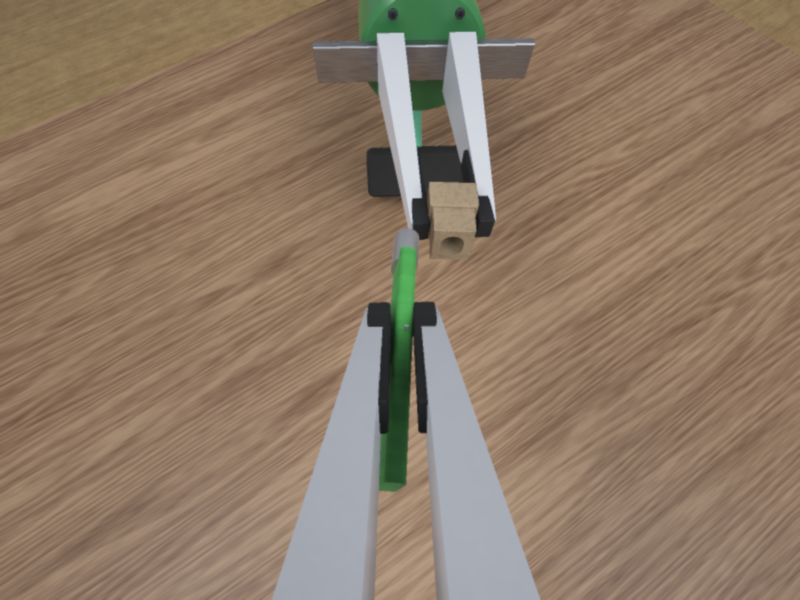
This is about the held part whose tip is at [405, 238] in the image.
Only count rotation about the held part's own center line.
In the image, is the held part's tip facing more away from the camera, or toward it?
away

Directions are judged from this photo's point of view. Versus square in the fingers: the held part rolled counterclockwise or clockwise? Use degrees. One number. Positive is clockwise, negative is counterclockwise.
+12

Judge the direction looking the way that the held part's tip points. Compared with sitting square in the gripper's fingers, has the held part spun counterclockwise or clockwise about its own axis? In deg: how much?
clockwise, 12°

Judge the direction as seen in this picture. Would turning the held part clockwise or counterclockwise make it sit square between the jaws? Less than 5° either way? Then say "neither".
counterclockwise

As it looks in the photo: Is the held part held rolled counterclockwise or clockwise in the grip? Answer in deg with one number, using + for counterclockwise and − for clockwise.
-12
